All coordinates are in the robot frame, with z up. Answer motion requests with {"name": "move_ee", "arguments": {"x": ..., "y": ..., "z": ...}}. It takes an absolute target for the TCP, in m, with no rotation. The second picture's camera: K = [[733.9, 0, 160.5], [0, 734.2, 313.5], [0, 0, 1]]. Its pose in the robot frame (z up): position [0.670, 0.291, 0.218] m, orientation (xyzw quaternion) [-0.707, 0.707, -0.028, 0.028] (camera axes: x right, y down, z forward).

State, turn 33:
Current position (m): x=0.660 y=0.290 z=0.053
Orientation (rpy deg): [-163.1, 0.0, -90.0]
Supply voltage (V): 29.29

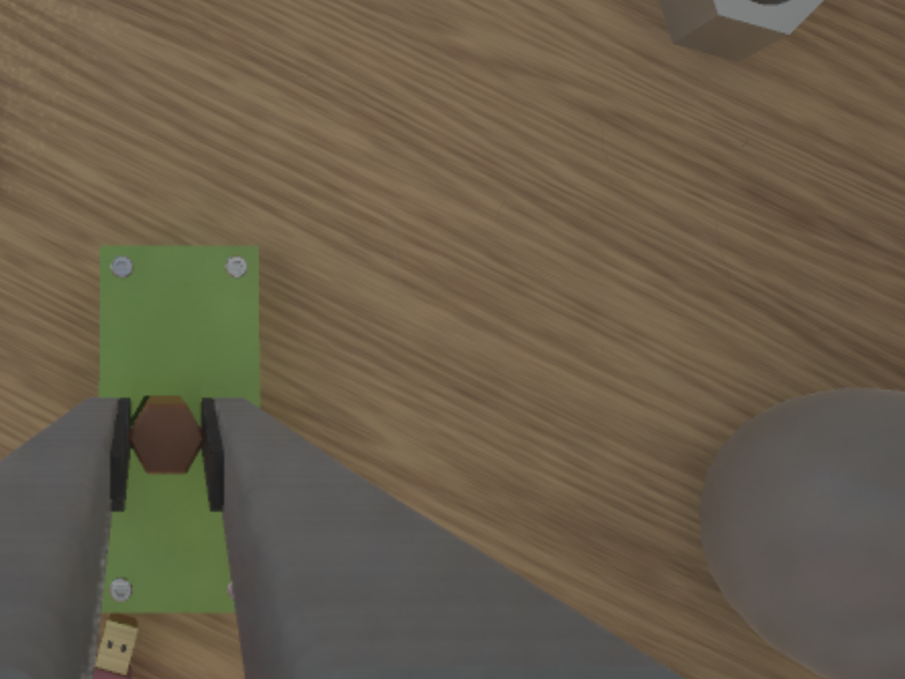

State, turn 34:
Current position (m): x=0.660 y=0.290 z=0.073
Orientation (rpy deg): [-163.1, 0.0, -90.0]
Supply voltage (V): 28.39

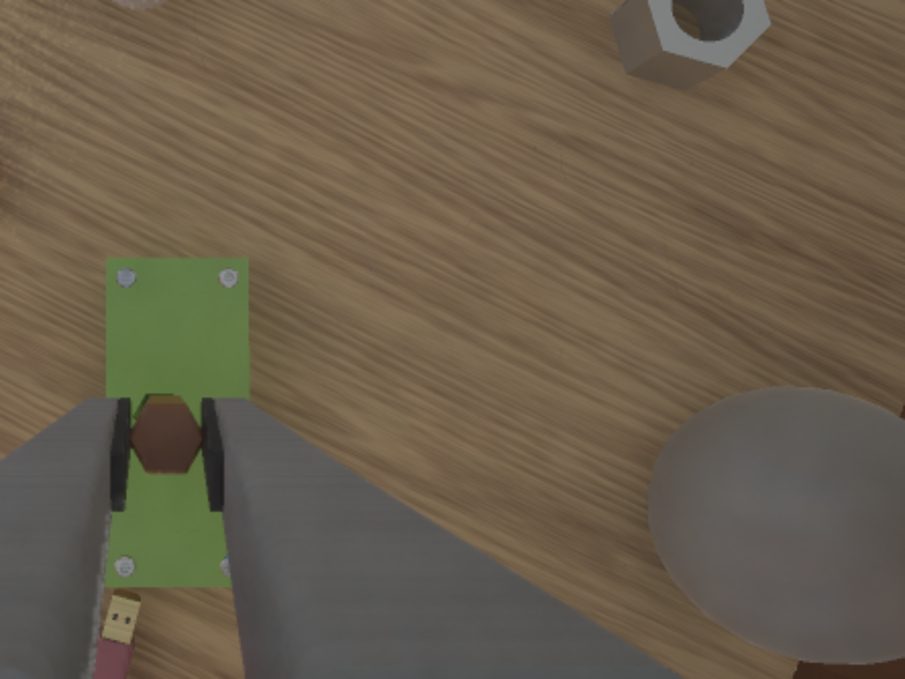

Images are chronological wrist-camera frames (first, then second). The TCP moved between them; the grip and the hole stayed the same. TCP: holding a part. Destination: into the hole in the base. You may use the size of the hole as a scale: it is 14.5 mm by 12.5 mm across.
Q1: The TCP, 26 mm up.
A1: {"name": "move_ee", "arguments": {"x": 0.660, "y": 0.290, "z": 0.099}}

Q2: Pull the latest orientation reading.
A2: [-163.1, 0.0, -90.0]

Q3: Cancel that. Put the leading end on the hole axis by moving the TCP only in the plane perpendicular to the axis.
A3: {"name": "move_ee", "arguments": {"x": 0.660, "y": 0.291, "z": 0.073}}
